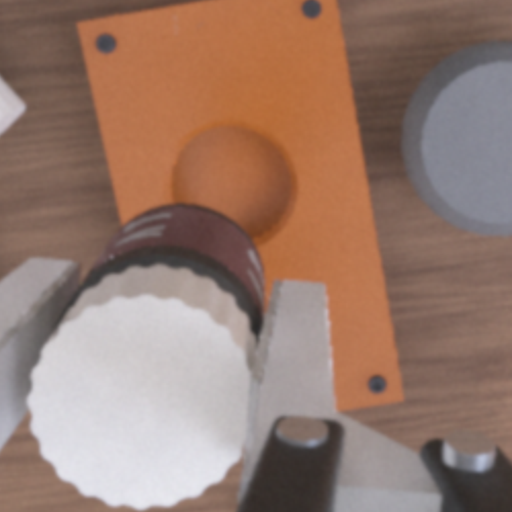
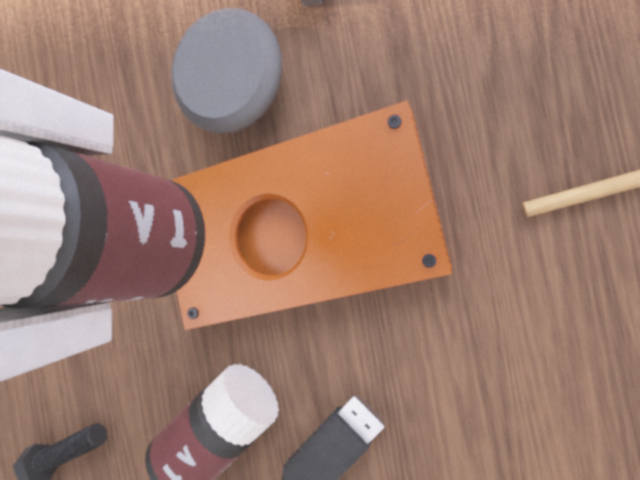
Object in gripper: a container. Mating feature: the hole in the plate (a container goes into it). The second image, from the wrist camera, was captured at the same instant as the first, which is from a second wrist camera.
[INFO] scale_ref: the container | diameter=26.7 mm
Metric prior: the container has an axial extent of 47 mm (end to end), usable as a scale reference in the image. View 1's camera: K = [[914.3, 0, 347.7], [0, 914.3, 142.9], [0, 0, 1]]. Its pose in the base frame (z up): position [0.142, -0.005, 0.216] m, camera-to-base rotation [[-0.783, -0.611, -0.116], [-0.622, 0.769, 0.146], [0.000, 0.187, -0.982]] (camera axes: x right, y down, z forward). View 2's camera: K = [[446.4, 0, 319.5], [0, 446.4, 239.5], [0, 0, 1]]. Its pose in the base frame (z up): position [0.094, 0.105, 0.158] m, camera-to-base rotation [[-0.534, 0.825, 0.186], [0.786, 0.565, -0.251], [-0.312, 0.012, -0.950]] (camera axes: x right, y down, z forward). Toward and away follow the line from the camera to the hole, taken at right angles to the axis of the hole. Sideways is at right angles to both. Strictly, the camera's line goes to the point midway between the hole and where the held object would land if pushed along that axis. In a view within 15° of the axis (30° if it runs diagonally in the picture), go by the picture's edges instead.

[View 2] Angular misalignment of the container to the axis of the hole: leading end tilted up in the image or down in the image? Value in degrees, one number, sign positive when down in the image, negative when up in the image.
5
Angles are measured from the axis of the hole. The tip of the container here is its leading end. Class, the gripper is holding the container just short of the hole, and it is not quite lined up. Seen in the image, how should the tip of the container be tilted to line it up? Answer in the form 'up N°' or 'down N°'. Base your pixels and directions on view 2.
up 5°
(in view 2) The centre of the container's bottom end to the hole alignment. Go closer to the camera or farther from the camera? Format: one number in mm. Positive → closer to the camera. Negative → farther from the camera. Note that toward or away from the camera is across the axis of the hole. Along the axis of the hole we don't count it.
-1
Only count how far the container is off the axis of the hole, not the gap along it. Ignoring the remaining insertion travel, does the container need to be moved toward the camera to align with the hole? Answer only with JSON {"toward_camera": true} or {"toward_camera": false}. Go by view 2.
{"toward_camera": false}
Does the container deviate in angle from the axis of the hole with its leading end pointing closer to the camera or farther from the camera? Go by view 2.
Closer
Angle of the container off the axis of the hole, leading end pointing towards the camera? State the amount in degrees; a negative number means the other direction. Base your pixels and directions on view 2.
3
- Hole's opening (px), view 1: (230, 187)
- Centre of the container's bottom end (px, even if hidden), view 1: (183, 280)
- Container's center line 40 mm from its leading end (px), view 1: (151, 378)
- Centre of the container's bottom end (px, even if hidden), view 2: (161, 238)
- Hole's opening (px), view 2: (267, 237)
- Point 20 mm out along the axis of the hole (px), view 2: (240, 237)
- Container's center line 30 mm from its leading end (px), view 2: (36, 225)
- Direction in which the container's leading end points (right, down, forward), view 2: [0.36, 0.07, 0.93]
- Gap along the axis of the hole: 60 mm
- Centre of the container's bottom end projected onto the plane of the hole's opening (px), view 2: (270, 237)
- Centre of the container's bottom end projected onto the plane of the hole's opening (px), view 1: (229, 192)
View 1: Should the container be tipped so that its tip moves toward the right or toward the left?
Its tip should move toward the right.
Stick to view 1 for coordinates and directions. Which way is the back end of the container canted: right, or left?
It's canted right.
